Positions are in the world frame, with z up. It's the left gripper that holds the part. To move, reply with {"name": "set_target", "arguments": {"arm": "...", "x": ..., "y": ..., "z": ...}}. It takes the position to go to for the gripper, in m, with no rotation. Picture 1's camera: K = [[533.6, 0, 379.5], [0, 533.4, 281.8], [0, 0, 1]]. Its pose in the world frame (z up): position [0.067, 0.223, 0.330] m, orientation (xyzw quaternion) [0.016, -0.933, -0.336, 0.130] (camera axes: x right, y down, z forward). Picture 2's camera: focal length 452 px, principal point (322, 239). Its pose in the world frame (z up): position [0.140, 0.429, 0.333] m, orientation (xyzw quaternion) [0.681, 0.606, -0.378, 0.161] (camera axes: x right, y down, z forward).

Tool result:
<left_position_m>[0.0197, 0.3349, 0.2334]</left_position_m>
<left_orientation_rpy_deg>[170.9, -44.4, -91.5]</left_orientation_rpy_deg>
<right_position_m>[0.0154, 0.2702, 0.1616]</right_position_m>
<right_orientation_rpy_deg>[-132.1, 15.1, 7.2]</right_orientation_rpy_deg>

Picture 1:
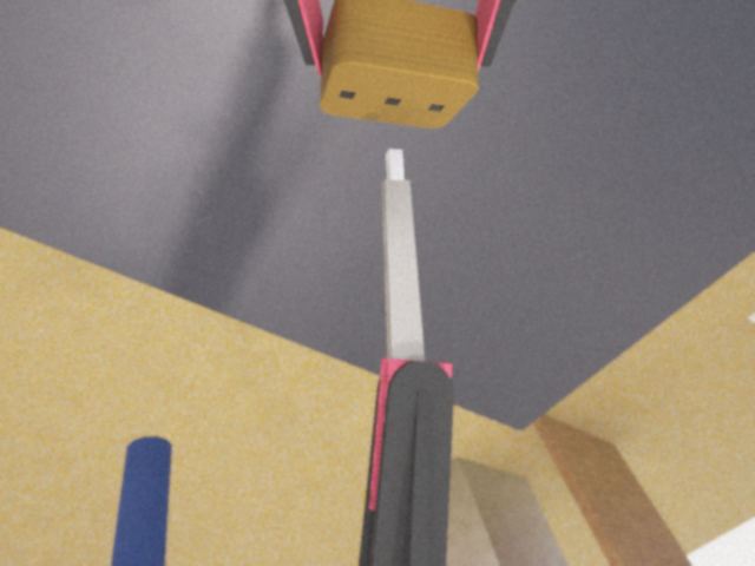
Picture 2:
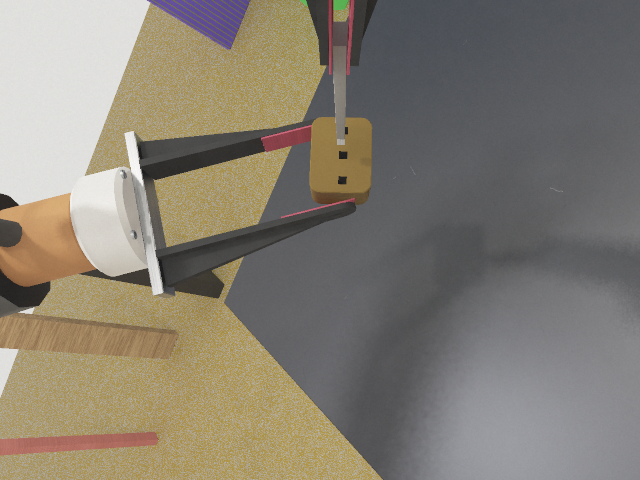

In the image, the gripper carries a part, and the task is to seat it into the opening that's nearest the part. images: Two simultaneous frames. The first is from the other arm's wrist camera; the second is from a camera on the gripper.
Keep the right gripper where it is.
{"name": "set_target", "arguments": {"arm": "right", "x": 0.0154, "y": 0.2702, "z": 0.1616}}
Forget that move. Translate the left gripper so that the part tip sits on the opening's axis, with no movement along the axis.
{"name": "set_target", "arguments": {"arm": "left", "x": 0.0199, "y": 0.3358, "z": 0.2325}}
